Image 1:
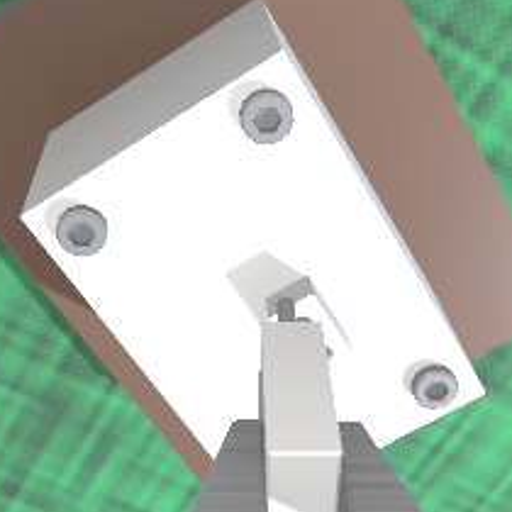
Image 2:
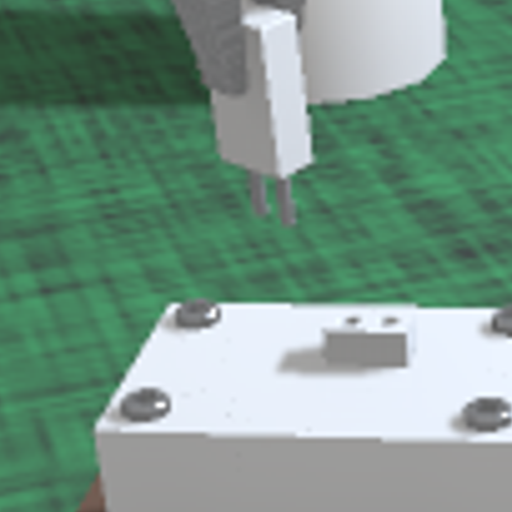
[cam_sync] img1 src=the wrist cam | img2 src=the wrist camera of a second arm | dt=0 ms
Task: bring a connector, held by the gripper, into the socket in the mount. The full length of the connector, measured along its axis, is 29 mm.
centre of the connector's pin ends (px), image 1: (285,325)
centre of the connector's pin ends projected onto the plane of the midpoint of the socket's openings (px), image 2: (284,315)
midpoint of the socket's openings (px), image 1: (312,340)
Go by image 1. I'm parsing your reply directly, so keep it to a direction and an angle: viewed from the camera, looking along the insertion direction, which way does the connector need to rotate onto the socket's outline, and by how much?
counterclockwise 32°
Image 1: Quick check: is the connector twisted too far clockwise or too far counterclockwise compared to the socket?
clockwise
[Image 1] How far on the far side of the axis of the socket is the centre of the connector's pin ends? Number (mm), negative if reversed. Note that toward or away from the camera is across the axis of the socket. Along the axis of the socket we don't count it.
-11.5
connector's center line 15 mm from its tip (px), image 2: (260,115)
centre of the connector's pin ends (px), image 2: (274,218)
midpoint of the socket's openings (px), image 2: (368,320)
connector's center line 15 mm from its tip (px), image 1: (292,405)
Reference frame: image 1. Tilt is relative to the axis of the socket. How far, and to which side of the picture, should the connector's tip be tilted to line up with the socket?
3° to the left
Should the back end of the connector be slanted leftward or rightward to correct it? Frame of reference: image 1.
It should be slanted rightward.
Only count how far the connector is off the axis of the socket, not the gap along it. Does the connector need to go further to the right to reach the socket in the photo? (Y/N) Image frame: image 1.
Y
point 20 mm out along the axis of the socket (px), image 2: (356,185)
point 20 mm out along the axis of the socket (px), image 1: (336,431)
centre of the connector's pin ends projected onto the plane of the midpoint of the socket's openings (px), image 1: (272,266)
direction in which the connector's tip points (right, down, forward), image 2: [0.06, 0.83, 0.55]
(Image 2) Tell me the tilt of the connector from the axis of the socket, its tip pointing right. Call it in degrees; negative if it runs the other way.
1
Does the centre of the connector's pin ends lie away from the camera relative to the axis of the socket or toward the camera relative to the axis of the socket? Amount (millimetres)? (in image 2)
3.9 mm away
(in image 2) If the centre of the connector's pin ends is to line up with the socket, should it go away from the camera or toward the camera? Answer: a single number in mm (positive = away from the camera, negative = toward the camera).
-3.9
